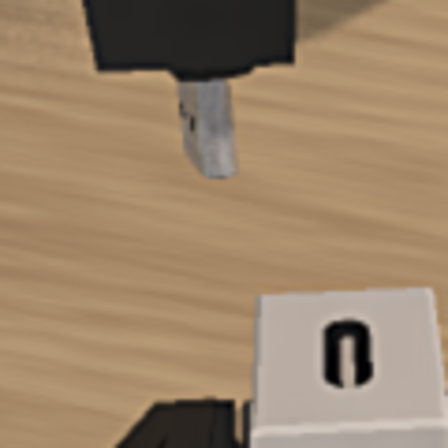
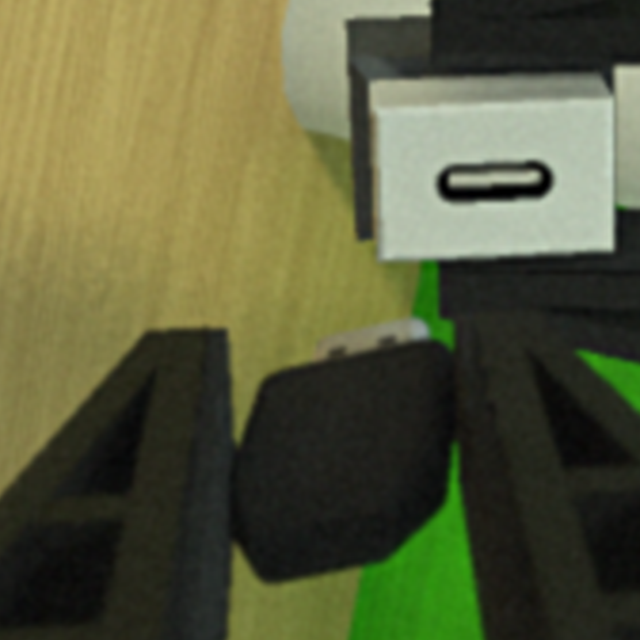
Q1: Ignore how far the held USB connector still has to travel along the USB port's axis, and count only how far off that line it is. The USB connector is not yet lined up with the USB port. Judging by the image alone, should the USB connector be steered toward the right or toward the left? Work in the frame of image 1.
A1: Toward the right
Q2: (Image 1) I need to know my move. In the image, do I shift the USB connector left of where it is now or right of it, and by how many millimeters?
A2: Right of it, 8.0 mm
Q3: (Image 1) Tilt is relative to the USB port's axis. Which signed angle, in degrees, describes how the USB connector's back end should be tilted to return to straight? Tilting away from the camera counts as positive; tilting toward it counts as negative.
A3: -8°
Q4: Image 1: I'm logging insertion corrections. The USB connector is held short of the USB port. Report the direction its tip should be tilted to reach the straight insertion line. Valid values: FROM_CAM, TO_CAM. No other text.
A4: FROM_CAM
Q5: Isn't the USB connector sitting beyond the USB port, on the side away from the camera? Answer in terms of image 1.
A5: Yes
